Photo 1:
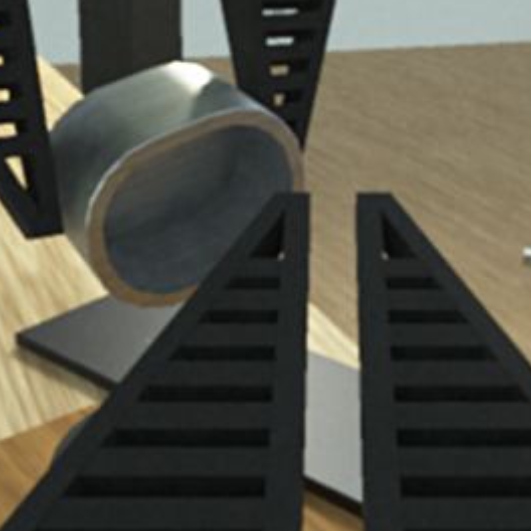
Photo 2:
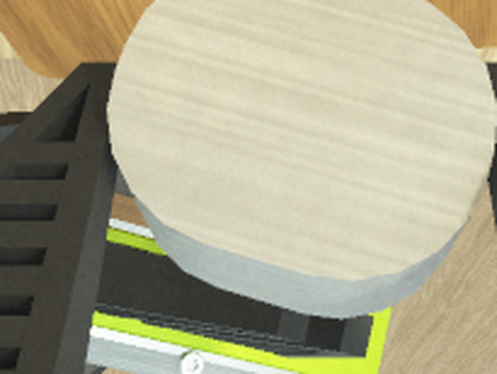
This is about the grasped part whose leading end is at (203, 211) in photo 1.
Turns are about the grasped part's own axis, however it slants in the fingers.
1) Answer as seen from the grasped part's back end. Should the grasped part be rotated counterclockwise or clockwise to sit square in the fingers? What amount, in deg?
Counterclockwise, 17°
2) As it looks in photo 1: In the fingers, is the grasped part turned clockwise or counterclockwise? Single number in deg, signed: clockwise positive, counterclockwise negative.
-17
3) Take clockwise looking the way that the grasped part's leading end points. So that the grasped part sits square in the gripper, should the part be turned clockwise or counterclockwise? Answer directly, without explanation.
Counterclockwise
